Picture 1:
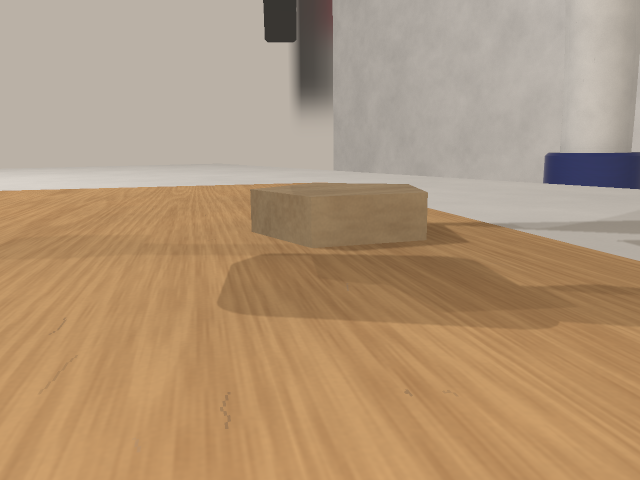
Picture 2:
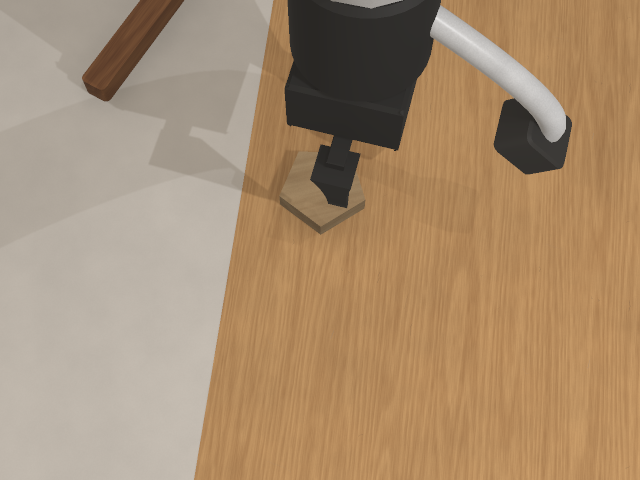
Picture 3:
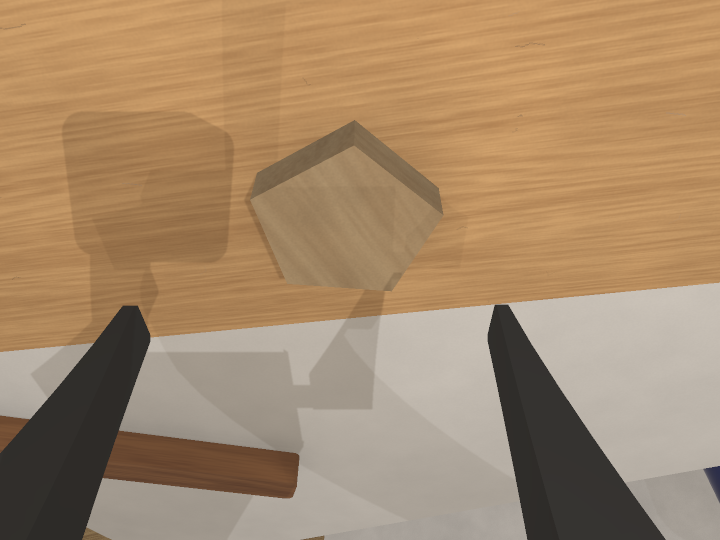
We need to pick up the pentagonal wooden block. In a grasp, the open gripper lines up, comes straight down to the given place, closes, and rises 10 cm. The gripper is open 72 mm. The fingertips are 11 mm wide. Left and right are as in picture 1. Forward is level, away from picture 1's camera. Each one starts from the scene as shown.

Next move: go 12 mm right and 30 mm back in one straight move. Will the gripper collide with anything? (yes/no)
no

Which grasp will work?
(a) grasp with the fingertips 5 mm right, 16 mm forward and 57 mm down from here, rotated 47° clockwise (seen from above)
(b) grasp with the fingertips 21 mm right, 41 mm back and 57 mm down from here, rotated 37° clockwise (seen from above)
(a)

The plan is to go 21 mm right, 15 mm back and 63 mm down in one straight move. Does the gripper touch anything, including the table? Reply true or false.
true

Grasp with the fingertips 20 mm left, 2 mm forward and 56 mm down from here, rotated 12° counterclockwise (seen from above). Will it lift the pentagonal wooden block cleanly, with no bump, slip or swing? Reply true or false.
false

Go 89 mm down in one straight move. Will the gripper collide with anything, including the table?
Yes

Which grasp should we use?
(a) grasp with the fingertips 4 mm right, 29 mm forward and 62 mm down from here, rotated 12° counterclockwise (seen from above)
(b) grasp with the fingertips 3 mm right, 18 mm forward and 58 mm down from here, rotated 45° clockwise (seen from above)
(b)
